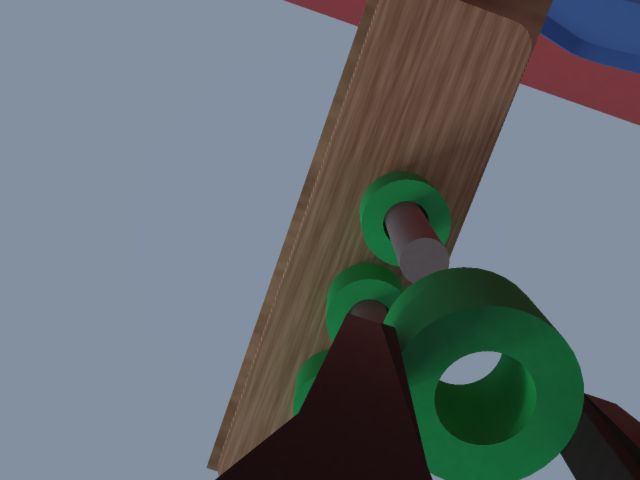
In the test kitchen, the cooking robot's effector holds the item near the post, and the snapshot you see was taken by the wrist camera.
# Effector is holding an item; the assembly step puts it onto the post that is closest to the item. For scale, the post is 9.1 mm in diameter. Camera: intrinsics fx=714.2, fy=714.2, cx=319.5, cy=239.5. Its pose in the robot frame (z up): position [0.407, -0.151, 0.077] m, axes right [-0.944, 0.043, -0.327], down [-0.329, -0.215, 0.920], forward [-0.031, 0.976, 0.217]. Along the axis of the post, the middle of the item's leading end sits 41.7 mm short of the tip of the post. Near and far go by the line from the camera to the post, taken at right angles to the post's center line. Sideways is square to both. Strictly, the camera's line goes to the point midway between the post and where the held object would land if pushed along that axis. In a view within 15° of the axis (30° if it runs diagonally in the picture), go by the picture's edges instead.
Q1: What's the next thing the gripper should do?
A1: It's lined up and straight, so push it straight on.
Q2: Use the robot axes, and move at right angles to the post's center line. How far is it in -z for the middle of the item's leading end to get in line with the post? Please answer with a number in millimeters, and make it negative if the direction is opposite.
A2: 0
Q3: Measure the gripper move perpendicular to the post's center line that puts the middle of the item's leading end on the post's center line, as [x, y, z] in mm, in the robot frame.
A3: [-0.5, 0.0, -0.1]
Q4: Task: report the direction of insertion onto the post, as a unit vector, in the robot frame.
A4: [0.02, 1.00, 0.00]
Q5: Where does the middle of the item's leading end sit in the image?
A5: [460, 345]
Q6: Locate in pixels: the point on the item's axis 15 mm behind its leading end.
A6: [484, 397]
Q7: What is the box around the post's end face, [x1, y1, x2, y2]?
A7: [399, 237, 449, 285]
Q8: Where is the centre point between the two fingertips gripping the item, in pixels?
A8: [471, 378]
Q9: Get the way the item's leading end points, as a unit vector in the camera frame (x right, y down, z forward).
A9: [0.02, -0.22, 0.97]
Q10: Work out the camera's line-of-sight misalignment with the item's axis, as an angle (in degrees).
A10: 23°
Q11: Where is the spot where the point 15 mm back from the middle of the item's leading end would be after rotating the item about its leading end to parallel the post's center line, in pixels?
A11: [485, 397]
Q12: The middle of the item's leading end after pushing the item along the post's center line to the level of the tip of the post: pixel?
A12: [421, 261]
